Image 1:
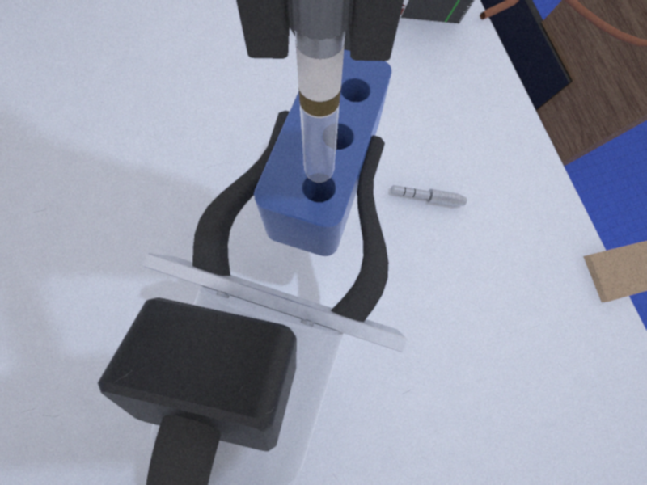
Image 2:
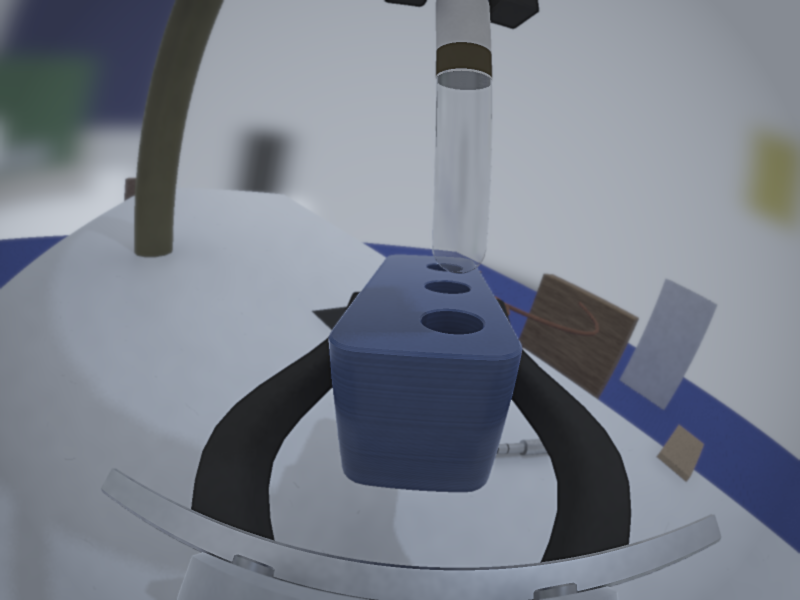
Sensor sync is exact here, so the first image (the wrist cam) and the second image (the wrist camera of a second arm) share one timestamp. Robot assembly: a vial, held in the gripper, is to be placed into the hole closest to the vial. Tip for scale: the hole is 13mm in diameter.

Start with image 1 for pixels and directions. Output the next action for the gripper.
It's lined up and straight, so slide it straight in.
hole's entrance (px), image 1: (319, 187)
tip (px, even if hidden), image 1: (319, 174)
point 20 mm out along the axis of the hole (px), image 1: (319, 158)
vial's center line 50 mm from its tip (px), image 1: (319, 63)
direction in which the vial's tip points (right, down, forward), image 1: [-0.02, 0.34, 0.94]
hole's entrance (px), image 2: (452, 320)
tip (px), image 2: (457, 272)
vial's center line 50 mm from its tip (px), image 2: (463, 27)
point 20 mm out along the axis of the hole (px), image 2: (459, 221)
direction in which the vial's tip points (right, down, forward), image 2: [-0.02, 0.95, 0.32]
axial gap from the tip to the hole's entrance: 10 mm
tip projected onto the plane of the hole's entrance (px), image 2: (453, 321)
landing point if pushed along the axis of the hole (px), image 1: (318, 188)
